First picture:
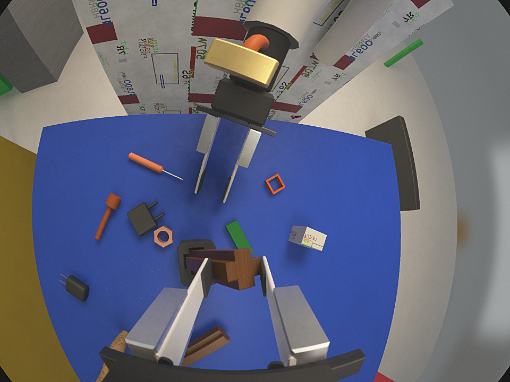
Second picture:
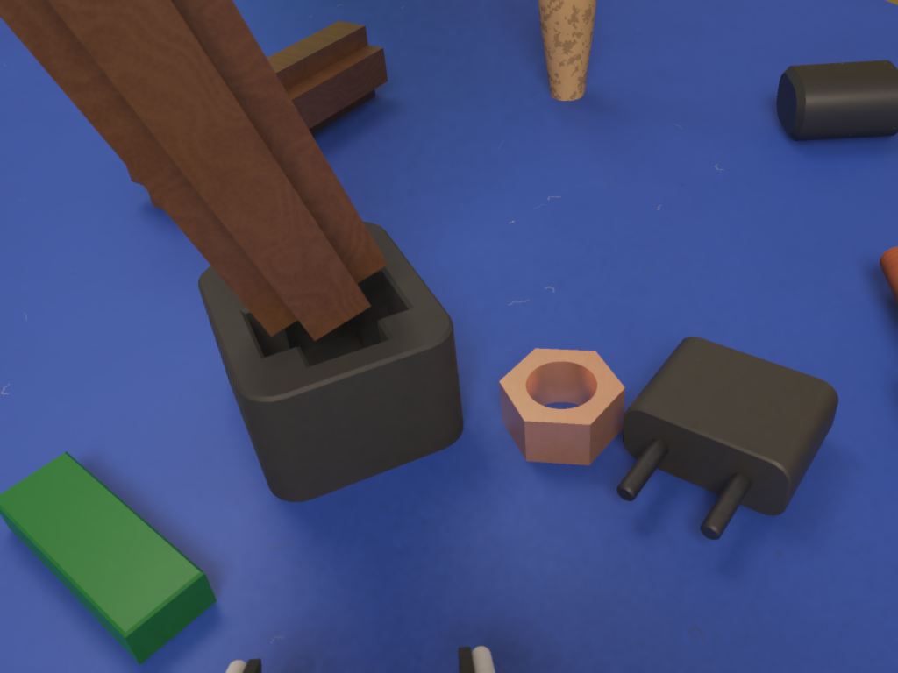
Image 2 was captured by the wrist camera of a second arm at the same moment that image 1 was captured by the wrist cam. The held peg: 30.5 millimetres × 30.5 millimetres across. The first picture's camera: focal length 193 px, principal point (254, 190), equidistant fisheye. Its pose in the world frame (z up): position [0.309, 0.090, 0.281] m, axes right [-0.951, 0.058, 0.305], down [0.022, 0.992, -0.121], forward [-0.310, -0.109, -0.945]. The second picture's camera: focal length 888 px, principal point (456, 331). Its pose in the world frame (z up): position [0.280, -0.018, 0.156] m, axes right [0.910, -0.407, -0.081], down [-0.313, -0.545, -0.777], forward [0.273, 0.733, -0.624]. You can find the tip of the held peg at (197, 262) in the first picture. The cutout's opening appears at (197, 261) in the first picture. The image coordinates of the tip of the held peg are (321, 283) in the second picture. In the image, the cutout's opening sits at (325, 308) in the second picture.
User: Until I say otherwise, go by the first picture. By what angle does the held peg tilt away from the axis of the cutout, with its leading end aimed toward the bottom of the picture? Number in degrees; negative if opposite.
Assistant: 10
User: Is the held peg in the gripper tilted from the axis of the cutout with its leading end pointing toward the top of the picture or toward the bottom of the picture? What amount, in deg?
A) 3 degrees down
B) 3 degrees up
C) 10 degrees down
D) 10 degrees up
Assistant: C
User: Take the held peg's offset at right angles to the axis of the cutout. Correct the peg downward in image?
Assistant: Yes
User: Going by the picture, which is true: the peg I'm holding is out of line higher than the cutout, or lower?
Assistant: higher
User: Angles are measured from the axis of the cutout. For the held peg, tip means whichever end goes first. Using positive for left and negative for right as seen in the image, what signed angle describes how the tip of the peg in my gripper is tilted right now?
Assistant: 18°
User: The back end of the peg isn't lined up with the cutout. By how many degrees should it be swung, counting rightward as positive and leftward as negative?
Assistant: -18°
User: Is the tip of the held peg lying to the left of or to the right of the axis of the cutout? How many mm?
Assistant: 0.0 mm
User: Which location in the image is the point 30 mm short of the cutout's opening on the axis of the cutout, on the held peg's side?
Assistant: (197, 267)
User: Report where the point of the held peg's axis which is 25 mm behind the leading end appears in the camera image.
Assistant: (204, 263)
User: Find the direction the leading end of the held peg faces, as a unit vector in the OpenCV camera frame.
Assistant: [-0.57, 0.27, 0.77]
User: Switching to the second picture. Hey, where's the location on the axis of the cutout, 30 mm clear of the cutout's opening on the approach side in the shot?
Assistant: (301, 197)
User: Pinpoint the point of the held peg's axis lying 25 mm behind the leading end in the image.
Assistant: (270, 212)
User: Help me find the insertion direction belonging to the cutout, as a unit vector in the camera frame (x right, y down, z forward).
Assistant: [0.08, 0.78, 0.62]
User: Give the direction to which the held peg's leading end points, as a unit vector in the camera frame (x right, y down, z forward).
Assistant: [0.30, 0.55, 0.78]
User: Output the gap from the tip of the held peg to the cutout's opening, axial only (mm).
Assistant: 7.8
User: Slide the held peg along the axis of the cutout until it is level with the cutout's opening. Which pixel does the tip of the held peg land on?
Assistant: (326, 310)
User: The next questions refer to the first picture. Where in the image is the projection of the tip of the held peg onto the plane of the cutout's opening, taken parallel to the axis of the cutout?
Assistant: (197, 260)
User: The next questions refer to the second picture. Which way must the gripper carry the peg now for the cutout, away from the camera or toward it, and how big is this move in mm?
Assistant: Away from the camera, 0.9 mm.
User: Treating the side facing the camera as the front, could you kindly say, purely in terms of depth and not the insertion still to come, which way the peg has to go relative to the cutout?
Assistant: Toward the back
